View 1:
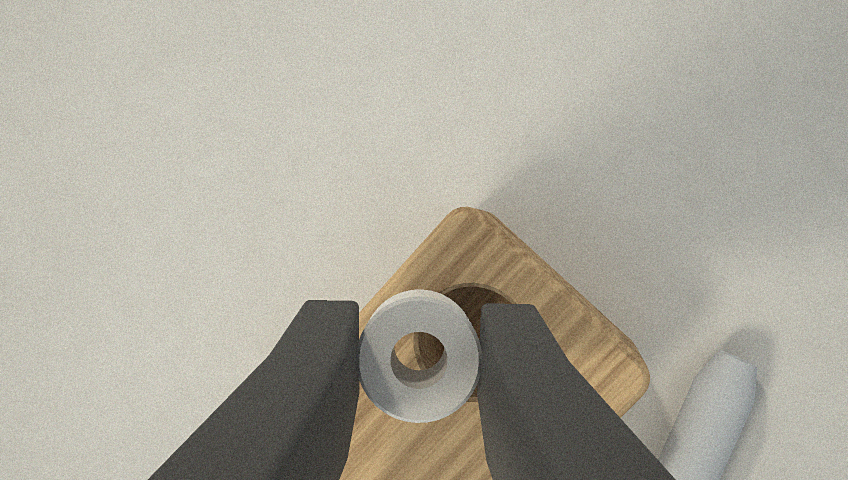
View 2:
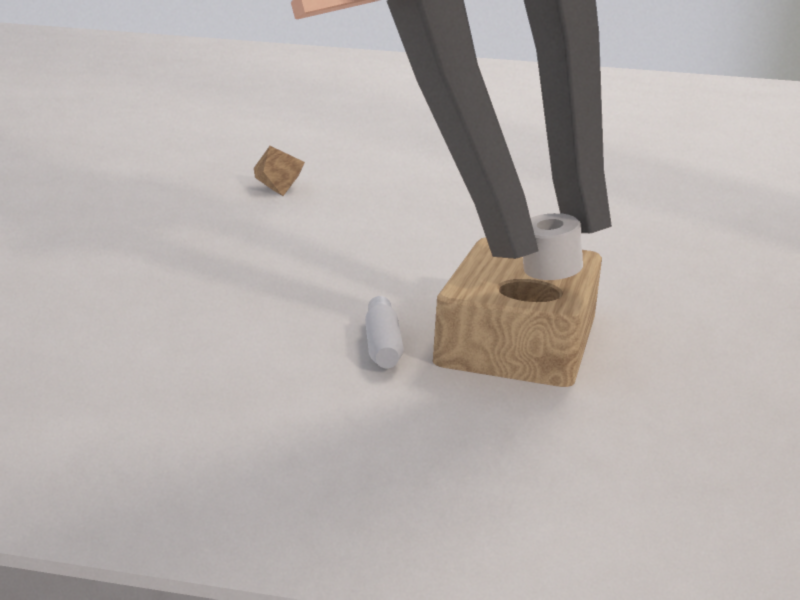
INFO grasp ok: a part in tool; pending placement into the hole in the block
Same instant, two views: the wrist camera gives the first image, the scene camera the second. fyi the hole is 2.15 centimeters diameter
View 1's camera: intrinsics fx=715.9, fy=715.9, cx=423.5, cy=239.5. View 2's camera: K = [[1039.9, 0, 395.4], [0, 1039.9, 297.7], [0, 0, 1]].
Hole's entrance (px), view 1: (471, 342)
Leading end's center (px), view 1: (419, 345)
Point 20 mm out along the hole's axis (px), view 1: (455, 360)
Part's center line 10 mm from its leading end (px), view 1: (419, 354)
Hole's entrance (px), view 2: (529, 290)
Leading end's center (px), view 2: (553, 266)
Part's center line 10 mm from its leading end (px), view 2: (551, 240)
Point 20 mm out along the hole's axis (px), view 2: (535, 235)
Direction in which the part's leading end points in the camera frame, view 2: [0.13, 0.89, 0.45]
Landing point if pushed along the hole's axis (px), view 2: (550, 287)
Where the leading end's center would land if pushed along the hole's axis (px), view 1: (427, 339)
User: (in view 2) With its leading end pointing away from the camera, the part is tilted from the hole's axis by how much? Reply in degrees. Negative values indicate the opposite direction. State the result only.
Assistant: 7
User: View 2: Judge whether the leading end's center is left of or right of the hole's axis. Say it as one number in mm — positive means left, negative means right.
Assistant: -7
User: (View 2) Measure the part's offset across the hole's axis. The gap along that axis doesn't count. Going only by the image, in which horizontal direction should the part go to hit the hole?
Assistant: Leftward
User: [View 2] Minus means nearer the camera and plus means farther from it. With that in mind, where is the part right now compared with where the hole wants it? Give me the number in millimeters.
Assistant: +5 mm
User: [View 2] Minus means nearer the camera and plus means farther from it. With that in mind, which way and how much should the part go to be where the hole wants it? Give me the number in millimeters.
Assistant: -5 mm
